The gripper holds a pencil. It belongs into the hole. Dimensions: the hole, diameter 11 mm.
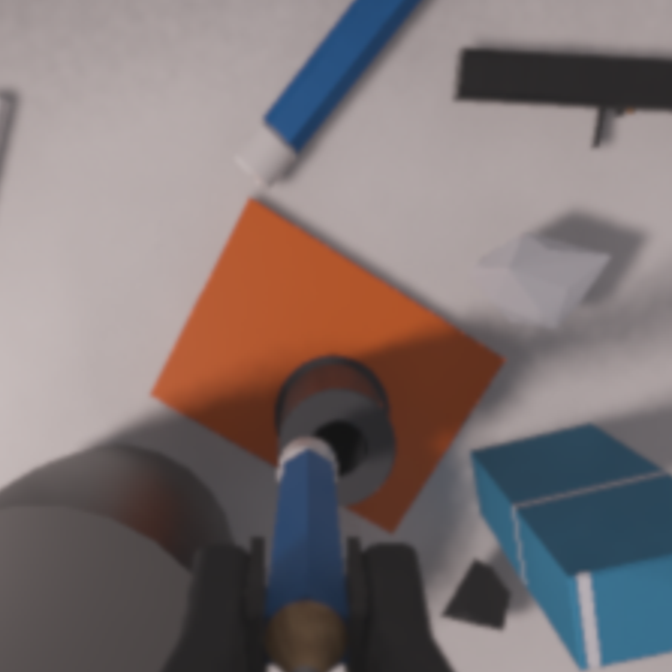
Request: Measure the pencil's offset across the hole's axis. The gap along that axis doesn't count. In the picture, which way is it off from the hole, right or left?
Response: left
